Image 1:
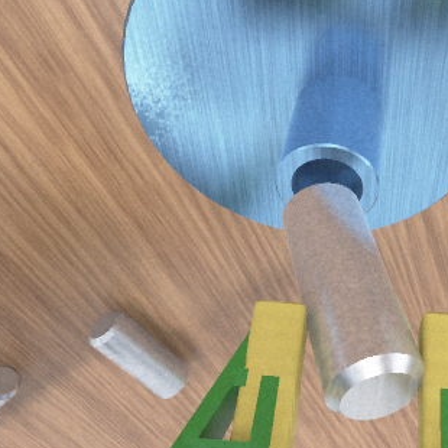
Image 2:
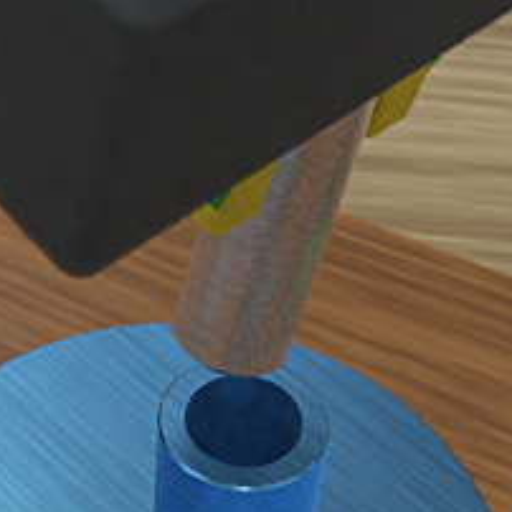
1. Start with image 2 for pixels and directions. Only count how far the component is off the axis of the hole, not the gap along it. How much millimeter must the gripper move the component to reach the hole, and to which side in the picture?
3 mm to the right
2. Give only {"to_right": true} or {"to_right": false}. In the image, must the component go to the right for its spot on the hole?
{"to_right": true}
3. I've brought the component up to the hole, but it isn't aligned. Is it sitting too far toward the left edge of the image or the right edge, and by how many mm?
The left edge, 3 mm
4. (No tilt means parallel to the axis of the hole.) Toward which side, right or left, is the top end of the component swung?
right
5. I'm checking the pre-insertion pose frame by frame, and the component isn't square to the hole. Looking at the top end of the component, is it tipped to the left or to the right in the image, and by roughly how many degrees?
To the right, about 10.6°
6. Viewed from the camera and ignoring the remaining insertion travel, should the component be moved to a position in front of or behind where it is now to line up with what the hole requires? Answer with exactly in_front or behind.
in_front
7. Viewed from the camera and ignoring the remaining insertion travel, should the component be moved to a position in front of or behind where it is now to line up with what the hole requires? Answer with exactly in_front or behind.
in_front
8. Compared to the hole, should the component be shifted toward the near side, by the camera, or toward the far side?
Toward the near side, 2 mm.
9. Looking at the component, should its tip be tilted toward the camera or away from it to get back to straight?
away
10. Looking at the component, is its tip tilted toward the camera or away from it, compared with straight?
toward
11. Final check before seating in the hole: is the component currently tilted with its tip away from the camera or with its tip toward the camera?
It is tilted with its tip 15.2° toward the camera.
